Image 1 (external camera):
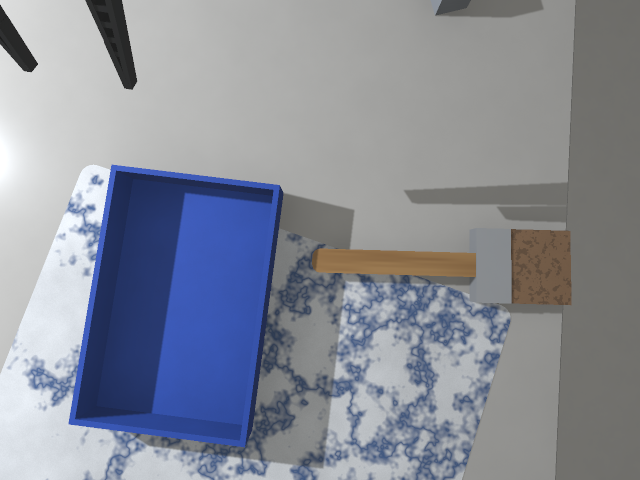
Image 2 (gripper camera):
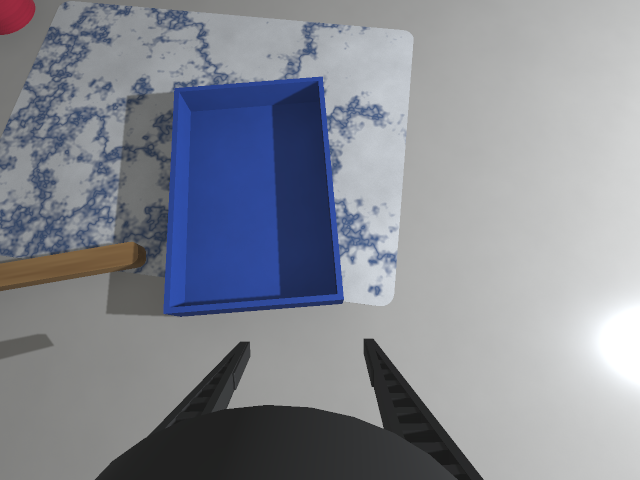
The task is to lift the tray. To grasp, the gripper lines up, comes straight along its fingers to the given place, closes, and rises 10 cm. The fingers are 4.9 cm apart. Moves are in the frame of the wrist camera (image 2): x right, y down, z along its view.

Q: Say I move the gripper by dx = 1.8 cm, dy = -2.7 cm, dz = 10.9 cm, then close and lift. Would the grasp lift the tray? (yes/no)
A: yes

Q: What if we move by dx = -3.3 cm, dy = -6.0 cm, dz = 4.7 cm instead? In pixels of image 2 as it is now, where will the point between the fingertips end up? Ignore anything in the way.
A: (251, 215)
